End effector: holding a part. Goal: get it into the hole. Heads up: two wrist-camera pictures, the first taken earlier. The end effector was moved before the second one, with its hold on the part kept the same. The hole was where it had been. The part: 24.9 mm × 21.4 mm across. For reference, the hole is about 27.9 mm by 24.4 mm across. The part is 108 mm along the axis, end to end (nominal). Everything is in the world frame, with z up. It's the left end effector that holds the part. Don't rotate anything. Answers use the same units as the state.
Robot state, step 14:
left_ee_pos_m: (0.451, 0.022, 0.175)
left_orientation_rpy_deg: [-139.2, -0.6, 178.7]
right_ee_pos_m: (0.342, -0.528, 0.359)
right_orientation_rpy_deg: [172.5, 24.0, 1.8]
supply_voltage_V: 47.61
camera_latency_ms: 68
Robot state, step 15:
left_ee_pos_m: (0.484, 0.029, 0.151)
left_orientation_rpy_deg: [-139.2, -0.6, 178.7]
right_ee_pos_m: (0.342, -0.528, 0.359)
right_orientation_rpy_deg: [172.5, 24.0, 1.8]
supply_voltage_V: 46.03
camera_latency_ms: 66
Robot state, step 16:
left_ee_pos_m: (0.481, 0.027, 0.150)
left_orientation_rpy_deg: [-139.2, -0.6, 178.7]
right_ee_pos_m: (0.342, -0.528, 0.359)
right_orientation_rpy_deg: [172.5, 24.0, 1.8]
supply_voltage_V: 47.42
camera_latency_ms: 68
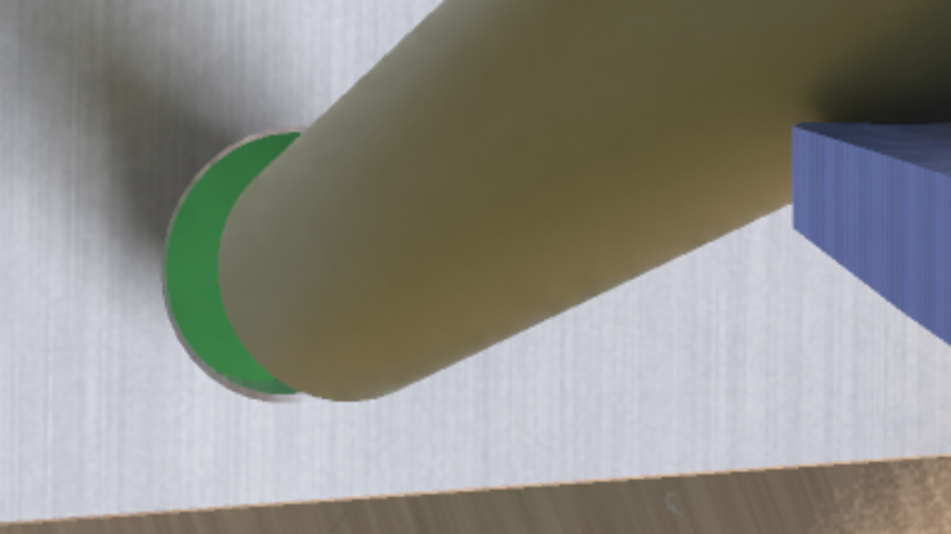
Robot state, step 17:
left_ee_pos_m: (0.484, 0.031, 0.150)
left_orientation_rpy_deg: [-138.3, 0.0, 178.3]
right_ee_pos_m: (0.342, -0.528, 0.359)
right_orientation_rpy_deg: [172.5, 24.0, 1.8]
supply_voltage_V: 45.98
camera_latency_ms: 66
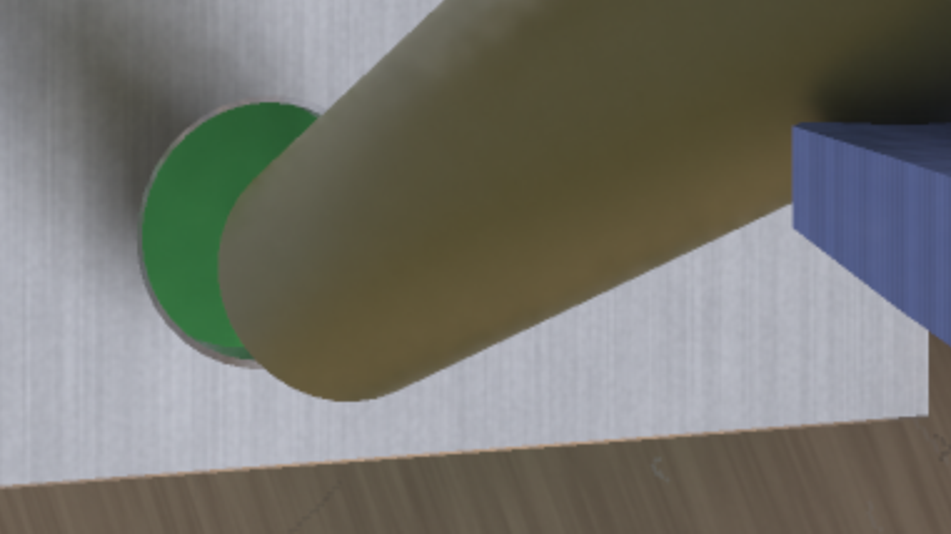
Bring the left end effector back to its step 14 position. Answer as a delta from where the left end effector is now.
(-0.033, -0.009, 0.025)
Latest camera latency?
66 ms
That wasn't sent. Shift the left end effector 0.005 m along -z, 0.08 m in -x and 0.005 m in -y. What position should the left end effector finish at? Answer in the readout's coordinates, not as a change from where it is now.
(0.404, 0.026, 0.145)
